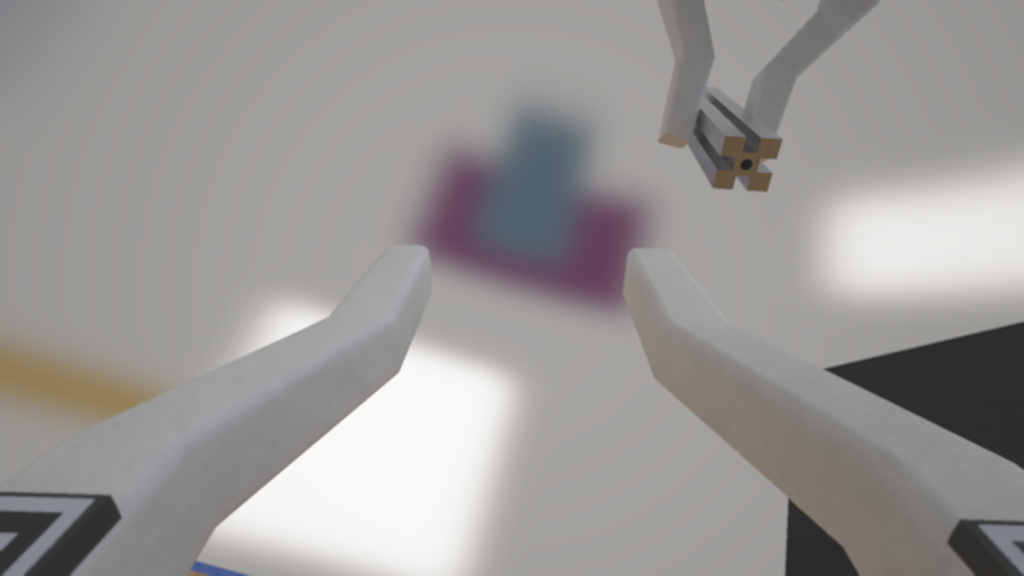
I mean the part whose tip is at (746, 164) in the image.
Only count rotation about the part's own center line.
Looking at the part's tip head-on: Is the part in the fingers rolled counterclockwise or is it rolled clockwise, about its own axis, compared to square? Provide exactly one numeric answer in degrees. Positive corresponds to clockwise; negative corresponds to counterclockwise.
-10.7

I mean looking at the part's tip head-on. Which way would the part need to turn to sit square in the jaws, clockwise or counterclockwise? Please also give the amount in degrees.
clockwise, 10.7°

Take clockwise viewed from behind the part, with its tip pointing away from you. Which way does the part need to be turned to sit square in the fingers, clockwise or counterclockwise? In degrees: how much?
counterclockwise, 10.7°
